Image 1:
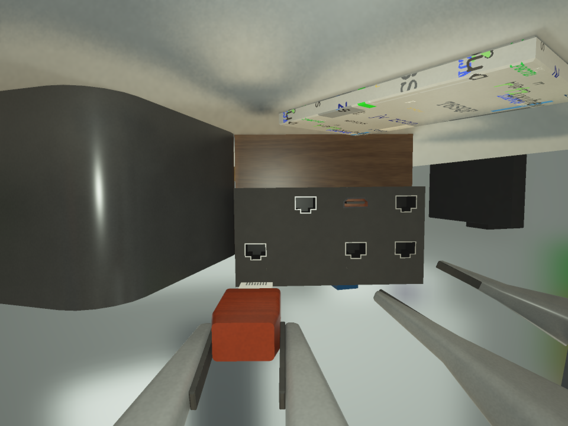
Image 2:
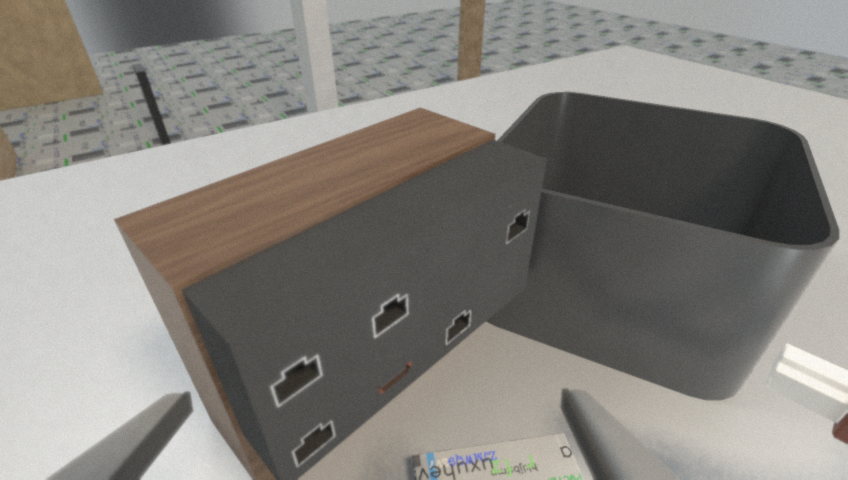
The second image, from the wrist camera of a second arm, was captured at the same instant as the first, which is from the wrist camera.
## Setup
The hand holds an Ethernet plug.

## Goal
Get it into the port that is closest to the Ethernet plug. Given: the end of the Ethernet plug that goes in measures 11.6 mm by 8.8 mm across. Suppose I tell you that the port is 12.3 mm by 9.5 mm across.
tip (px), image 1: [257, 290]
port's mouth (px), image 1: [255, 250]
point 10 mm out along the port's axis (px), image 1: [254, 253]
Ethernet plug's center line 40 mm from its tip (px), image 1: [243, 339]
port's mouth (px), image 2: [518, 227]
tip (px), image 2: [775, 364]
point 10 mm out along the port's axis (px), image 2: [541, 238]
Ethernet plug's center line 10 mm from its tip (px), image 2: [822, 387]
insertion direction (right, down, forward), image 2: [-0.71, -0.41, 0.57]
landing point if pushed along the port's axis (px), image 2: [509, 233]
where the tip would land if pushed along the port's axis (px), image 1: [264, 249]
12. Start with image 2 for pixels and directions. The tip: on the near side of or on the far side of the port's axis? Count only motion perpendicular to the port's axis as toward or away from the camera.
near side
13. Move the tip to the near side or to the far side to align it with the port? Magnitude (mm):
far side, 4.1 mm
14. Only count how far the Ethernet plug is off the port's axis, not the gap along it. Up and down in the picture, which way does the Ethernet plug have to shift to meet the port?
Up
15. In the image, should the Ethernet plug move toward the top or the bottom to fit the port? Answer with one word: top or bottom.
top
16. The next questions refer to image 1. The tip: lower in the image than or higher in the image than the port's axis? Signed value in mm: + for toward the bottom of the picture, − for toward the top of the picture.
-0.1
